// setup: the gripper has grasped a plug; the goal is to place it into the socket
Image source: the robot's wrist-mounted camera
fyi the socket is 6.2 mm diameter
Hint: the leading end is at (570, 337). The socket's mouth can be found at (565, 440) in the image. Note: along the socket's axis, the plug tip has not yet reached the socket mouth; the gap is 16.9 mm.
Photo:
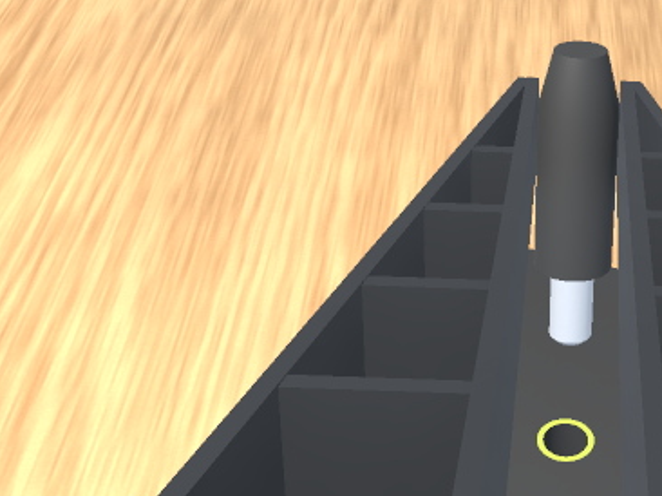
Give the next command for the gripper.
Swing the plug's upper end 11.3° to the near side, pivoting on its leading end. Shift the plug 2 mm to the near side. Then push it straight in.
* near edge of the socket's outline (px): (564, 456)
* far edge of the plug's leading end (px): (570, 330)
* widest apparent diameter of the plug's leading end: 29 px
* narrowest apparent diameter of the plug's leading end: 15 px
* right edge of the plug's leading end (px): (584, 338)
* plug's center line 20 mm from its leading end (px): (575, 198)
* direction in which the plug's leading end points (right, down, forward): [-0.04, 0.91, 0.42]
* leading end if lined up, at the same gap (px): (570, 348)
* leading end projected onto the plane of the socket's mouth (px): (565, 429)
